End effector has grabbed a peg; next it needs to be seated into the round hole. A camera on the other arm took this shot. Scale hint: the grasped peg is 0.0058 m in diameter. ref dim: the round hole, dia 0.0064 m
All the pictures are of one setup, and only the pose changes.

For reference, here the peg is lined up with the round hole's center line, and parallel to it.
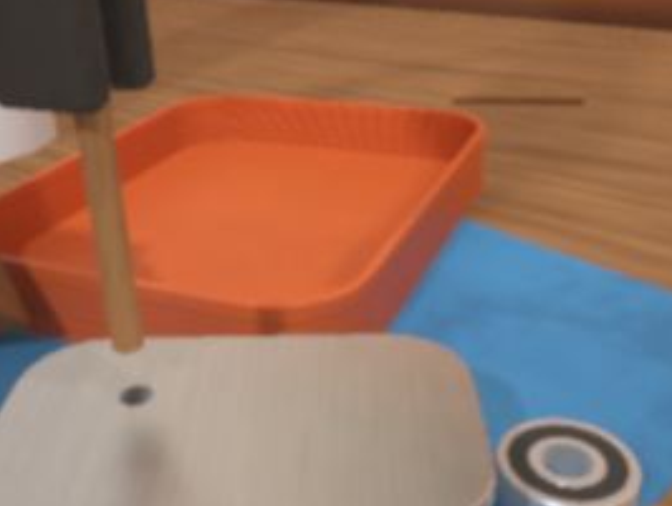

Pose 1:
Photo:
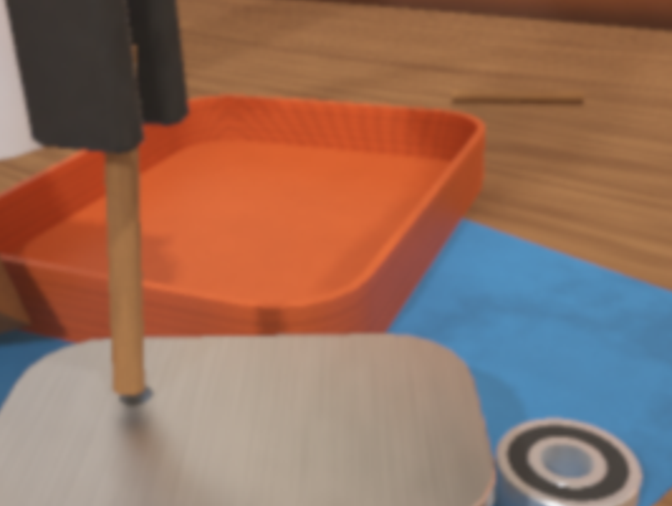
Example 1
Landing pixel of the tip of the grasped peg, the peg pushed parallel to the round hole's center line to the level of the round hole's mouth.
(131,403)
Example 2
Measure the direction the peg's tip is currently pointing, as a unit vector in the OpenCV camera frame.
[-0.01, 0.97, 0.24]

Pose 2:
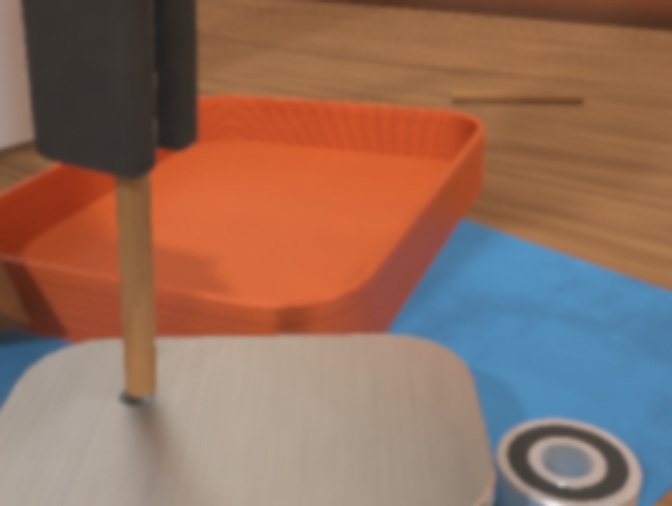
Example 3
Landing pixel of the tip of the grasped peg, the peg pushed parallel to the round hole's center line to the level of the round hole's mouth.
(142,396)
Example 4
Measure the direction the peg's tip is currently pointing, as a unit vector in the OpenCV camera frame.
[-0.04, 0.89, 0.45]

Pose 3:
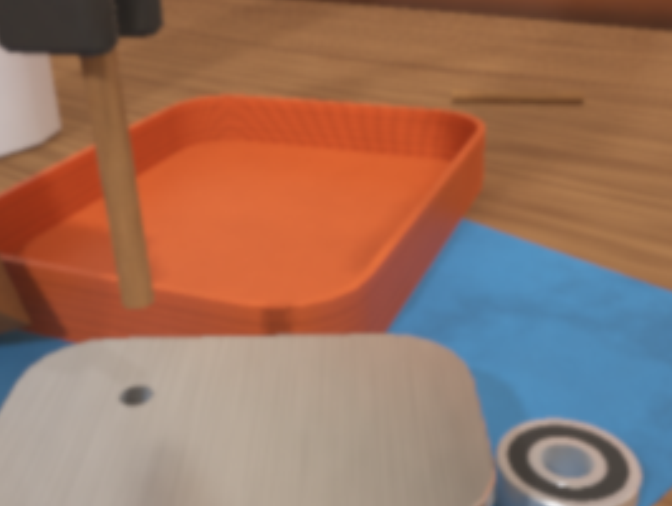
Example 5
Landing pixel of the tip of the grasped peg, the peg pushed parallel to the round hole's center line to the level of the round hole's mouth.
(151,389)
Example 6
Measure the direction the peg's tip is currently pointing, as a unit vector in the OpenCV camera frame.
[0.07, 0.91, 0.41]

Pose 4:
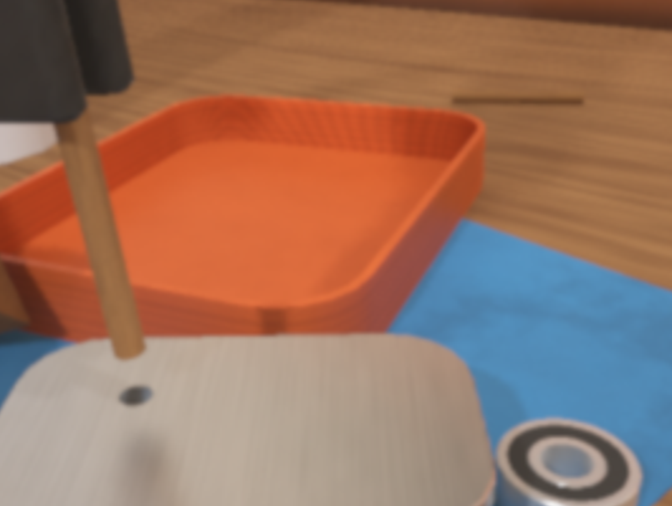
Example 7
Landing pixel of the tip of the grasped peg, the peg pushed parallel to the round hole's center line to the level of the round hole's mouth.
(138,401)
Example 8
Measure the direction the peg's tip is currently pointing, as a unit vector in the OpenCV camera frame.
[0.13, 0.89, 0.44]

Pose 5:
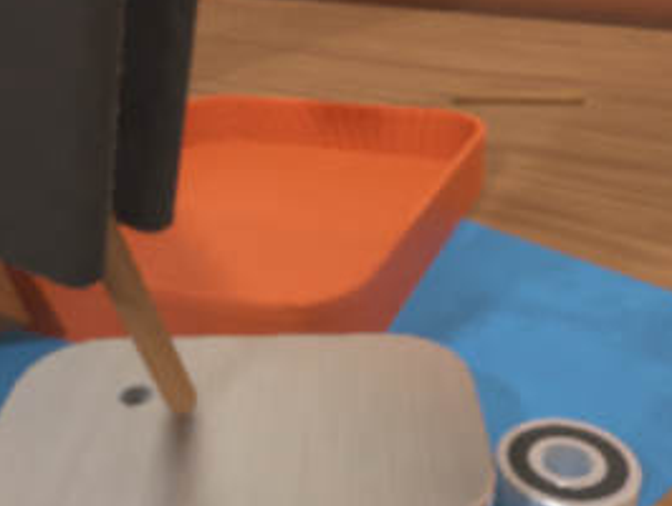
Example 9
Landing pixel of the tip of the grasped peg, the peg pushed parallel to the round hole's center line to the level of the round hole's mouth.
(182,406)
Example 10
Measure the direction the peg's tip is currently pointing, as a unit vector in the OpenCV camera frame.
[0.17, 0.66, 0.73]

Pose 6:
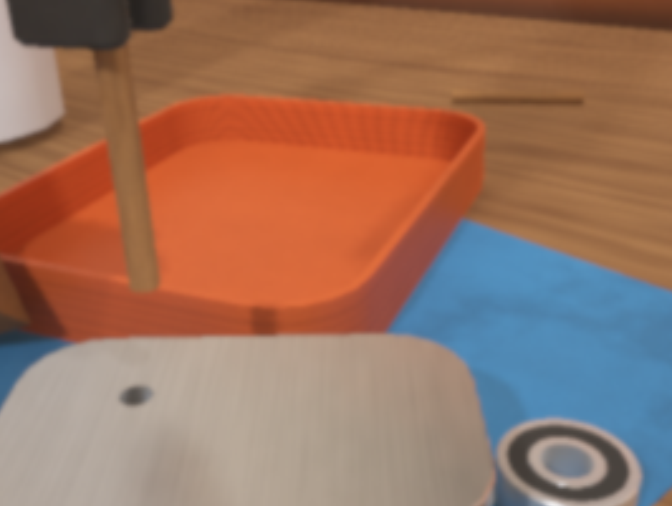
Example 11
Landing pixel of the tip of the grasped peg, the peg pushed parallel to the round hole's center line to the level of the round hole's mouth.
(157,370)
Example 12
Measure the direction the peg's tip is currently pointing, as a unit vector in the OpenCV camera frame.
[0.06, 0.90, 0.43]

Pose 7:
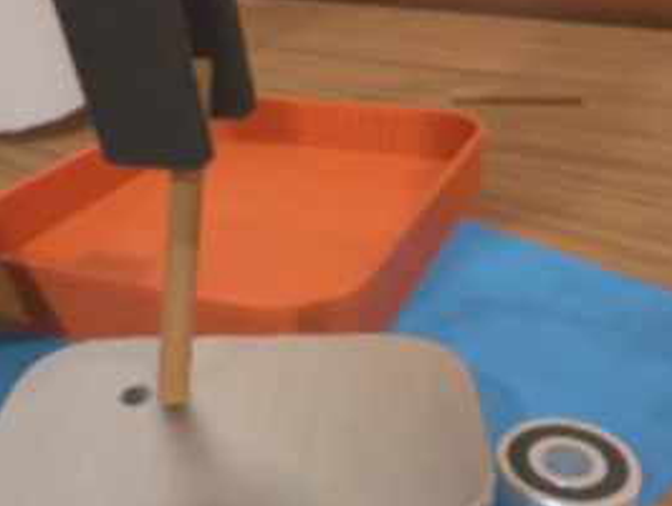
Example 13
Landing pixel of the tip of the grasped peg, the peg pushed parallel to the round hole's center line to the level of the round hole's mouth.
(173,402)
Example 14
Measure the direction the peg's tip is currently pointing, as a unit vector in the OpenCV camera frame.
[-0.09, 0.98, 0.20]
